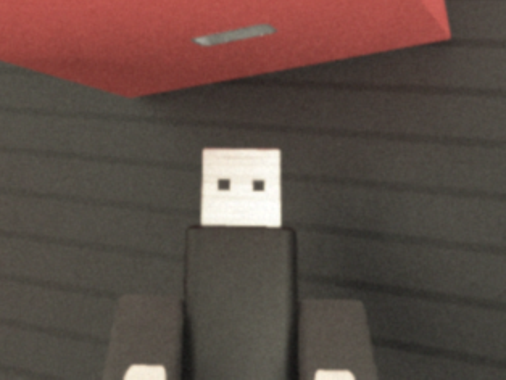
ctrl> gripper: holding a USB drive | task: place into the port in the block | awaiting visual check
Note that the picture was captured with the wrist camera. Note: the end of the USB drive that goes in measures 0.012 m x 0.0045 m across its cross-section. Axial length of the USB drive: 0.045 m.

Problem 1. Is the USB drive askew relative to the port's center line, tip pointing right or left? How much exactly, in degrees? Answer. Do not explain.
right, 6.2 degrees
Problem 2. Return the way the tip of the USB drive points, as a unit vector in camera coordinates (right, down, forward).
[0.03, -0.91, 0.40]
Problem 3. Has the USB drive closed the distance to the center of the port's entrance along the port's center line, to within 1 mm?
no
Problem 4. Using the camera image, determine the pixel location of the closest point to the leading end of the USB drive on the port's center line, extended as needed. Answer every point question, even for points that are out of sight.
[245, 151]
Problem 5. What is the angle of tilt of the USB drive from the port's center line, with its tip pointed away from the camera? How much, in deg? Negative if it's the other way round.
6.1
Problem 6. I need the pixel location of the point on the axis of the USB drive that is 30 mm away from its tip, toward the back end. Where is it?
[240, 358]
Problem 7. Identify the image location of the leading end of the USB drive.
[241, 151]
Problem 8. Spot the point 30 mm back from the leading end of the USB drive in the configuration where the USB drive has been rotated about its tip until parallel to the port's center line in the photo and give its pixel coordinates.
[262, 356]
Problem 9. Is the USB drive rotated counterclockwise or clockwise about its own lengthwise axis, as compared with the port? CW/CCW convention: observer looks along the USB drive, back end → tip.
clockwise
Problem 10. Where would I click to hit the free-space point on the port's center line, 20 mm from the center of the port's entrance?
[246, 157]
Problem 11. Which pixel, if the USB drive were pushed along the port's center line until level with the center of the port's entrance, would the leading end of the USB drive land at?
[229, 35]
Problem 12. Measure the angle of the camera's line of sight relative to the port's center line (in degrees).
74.8 degrees
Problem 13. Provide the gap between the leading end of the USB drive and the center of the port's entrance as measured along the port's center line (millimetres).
19.1 mm
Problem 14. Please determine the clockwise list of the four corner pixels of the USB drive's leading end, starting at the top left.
[203, 147], [280, 148], [279, 155], [204, 154]
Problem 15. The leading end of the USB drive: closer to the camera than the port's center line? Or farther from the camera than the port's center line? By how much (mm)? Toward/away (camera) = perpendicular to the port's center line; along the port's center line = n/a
0.0 mm
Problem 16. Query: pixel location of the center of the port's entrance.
[233, 35]
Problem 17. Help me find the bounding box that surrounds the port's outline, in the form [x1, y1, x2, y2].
[192, 24, 275, 45]
